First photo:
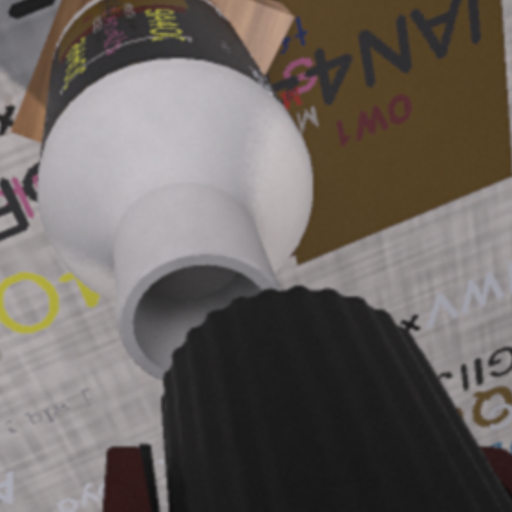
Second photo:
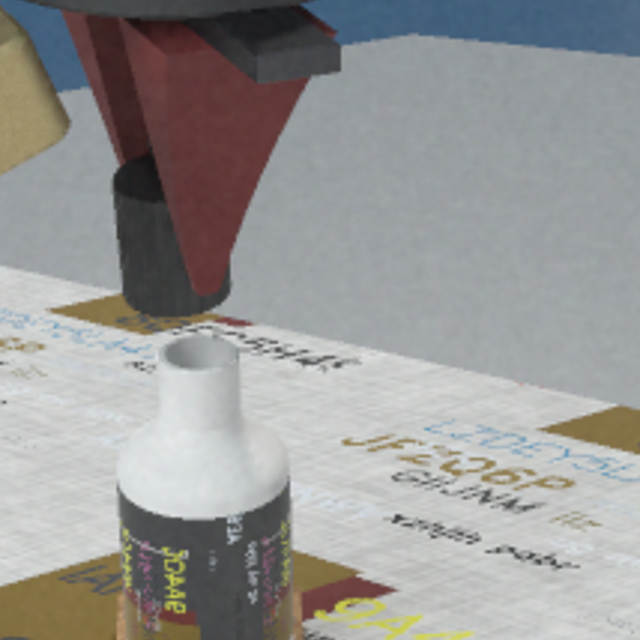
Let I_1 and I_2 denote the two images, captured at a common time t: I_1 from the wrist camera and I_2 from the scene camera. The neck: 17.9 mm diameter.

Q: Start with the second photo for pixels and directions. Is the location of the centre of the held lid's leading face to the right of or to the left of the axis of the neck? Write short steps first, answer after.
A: Leading end at (177, 290), neck at (198, 353)
Gap along the axis ≈ 12.8 mm
Pushed straight on, it lands at (179, 343)
Its miss has a component of 18.1 px left
Scale that way ≈ 4.58 px/mm
Offset = 18.1 / 4.58 = 4.0 mm
=> left
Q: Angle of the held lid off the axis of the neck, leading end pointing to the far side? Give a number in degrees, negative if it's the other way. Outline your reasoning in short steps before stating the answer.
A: Leading end at (177, 290)
10 mm back along its center line: (173, 250)
If it were straight, that would be at (175, 249)
The difference has a component of 1.3 px to the near side
At about 2.01 px/mm, that's 1.3 / 2.01 = 0.6 mm
Its back end leans asin(0.6 / 10) = 3° that way, so its leading end points to the far side
=> 3
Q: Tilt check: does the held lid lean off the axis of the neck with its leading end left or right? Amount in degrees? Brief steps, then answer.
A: Leading end at (177, 290)
10 mm back along its center line: (173, 250)
If it were straight, that would be at (175, 249)
The difference has a component of 1.8 px left
At about 4.65 px/mm, that's 1.8 / 4.65 = 0.4 mm
Its back end leans asin(0.4 / 10) = 2° that way, so its leading end points right
=> right, 2 deg
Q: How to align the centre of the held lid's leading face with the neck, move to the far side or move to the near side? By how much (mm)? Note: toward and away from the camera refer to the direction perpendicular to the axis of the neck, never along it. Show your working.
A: The second photo: leading end at (177, 290), neck at (198, 353)
The first photo: leading end at (294, 401), neck at (202, 323)
Let g be the gap along the axis, d the offset away from the second photo's camera, and s the offset to the right in the second photo
s ≈ -3.9 mm
In the second photo it looks 13.7 mm out along the axis: 0.89 g + 0.47 d = 13.7
In the first photo it looks 6.5 mm across the axis (right is positive): 0.83 d - 0.56 s = 6.5
Solving: g = 12.6 mm, d = 5.2 mm
=> near side, 5.2 mm
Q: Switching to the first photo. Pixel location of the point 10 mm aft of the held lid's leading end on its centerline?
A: (323, 494)
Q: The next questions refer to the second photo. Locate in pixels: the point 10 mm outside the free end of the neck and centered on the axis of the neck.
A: (196, 312)
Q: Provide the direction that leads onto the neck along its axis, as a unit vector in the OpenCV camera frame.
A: [0.05, 0.88, 0.47]
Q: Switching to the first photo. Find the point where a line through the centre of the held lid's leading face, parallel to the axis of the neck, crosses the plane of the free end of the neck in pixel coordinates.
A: (262, 309)
